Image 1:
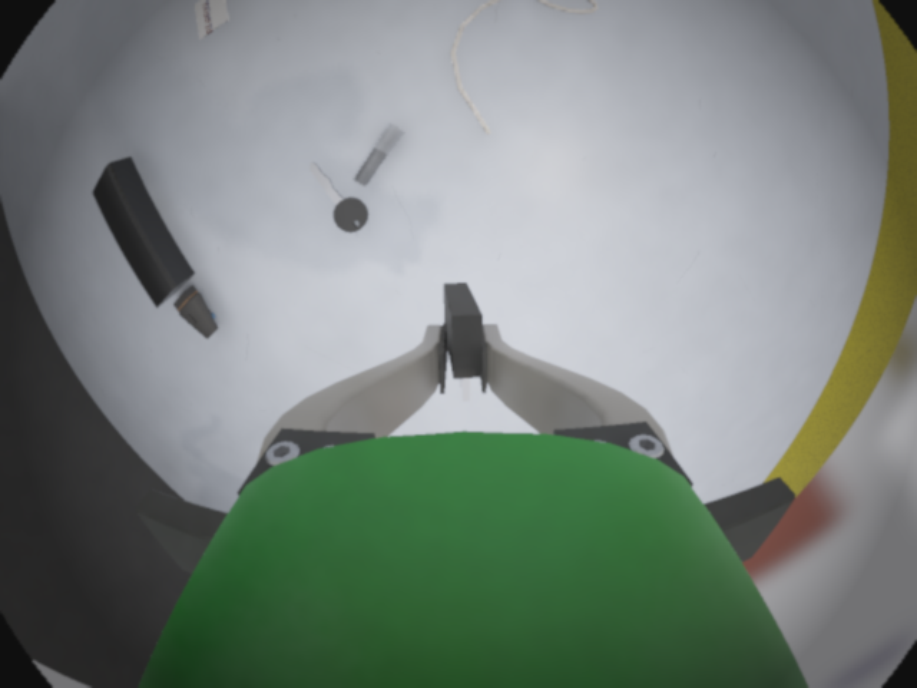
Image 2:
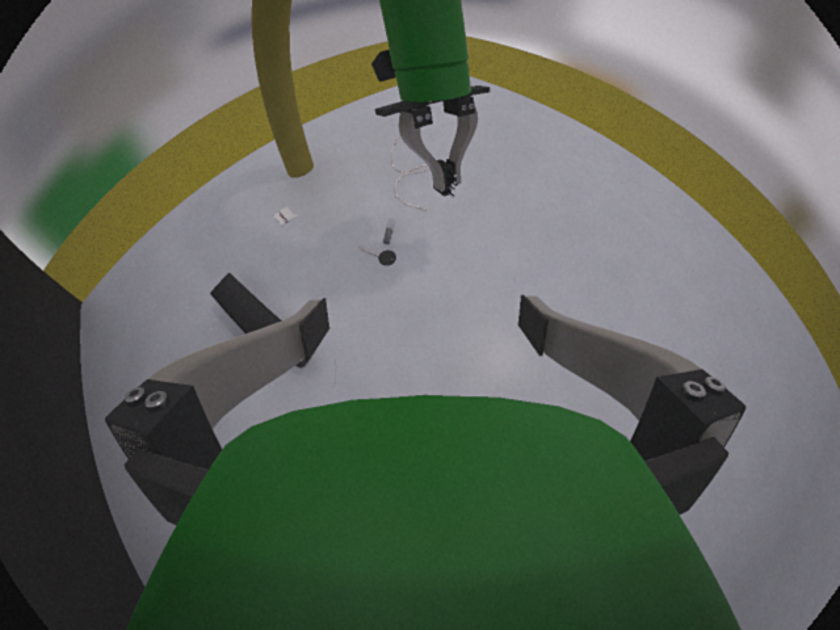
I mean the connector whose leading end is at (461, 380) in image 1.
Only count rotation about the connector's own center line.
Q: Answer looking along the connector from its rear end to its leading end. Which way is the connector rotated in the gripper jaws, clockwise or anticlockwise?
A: Anticlockwise
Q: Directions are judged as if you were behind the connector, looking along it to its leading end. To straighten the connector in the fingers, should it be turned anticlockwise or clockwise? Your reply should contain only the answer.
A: Clockwise
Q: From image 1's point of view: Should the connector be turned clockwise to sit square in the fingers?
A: Yes
